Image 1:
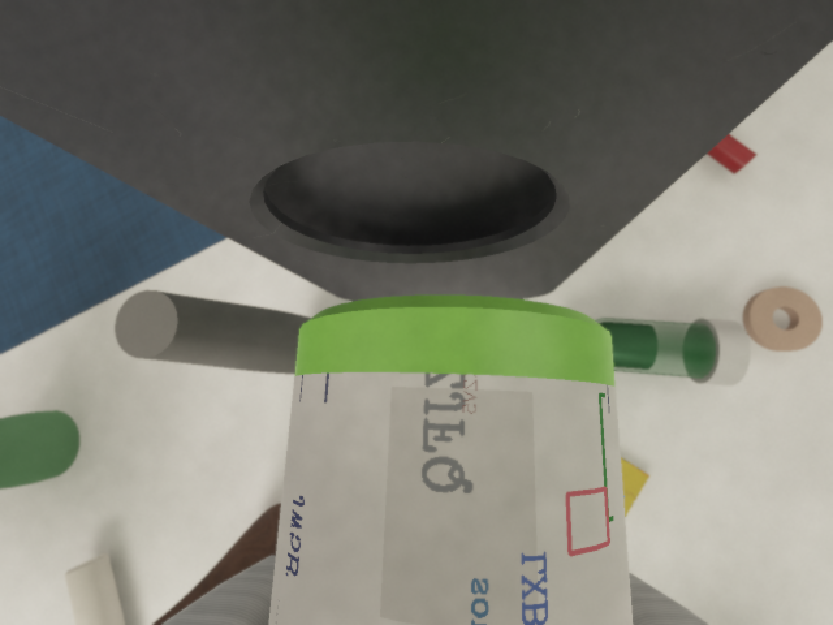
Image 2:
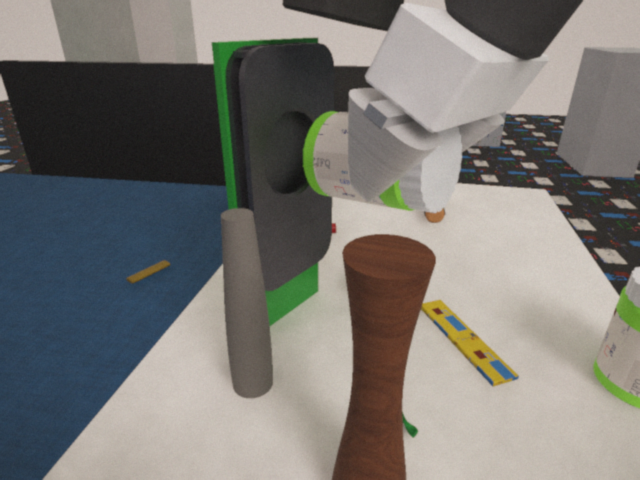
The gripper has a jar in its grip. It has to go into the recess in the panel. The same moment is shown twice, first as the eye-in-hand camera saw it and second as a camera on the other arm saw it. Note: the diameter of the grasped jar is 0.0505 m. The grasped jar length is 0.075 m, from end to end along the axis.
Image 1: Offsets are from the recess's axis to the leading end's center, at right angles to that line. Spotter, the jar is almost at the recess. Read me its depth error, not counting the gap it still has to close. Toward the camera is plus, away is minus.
+3 mm
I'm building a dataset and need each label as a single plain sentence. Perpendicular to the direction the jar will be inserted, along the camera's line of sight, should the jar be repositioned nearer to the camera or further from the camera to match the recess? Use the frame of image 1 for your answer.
It should be repositioned further from the camera.
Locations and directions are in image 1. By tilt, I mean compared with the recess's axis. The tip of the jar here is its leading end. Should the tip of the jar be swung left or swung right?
It should be swung left.
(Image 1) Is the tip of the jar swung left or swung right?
It's swung right.
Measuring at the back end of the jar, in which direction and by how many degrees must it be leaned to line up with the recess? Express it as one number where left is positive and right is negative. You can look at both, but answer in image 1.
-2.0°
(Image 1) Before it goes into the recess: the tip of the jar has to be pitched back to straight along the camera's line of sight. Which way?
Toward the lens
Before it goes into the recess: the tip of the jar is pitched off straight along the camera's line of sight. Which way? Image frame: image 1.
Away from the lens
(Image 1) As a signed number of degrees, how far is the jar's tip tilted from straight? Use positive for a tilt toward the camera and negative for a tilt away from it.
-5.2°
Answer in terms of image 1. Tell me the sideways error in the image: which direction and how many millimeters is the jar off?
Right, 7 mm
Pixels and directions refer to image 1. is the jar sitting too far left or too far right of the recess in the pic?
too far right
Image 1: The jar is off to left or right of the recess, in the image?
Right
